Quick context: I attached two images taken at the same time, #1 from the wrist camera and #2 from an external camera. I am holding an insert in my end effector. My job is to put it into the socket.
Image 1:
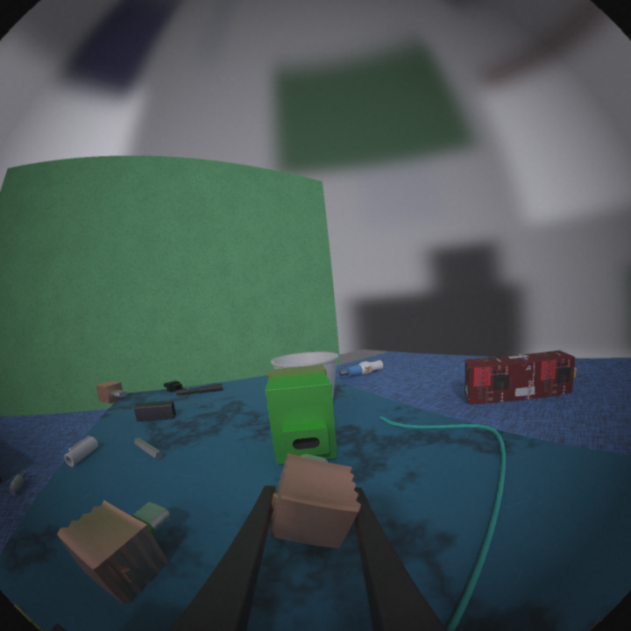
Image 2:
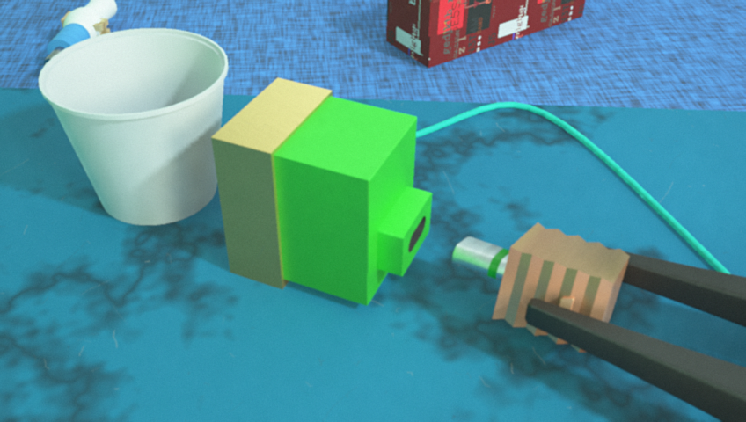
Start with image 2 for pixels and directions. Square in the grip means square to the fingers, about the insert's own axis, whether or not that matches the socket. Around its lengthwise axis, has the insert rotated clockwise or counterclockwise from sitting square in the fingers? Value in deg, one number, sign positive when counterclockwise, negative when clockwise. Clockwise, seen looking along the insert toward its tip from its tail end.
-14
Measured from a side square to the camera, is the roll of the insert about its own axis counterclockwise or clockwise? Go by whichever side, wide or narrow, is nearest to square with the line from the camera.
Counterclockwise
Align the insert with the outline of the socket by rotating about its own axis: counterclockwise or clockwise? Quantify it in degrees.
20° counterclockwise
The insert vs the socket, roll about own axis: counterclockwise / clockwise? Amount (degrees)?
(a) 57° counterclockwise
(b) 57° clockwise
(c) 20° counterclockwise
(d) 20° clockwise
d
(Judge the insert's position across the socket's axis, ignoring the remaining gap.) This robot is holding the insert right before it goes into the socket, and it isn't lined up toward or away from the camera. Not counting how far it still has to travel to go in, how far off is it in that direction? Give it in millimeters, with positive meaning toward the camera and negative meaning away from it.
-5 mm
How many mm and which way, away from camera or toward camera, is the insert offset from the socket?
5 mm away from the camera.
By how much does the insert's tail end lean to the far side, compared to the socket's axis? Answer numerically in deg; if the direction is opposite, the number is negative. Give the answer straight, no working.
-5
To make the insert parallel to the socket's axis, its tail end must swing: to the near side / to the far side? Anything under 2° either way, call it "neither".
Far side
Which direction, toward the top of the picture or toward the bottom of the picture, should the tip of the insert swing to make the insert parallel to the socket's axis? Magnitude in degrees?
3° down
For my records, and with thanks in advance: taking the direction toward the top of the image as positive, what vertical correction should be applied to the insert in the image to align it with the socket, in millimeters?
+1 mm
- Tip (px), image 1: (313, 460)
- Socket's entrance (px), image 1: (306, 443)
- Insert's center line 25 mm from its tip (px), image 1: (313, 483)
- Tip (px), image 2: (460, 249)
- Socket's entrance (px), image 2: (417, 234)
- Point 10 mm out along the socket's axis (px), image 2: (440, 240)
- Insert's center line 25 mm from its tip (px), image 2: (520, 270)
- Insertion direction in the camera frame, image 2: [-0.92, -0.26, 0.31]
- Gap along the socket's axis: 18 mm
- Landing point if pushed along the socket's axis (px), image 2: (419, 237)
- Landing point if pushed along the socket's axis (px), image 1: (311, 448)
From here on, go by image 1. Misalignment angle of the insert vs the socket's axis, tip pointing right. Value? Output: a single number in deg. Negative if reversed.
6
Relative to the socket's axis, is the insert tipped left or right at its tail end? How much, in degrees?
6° left
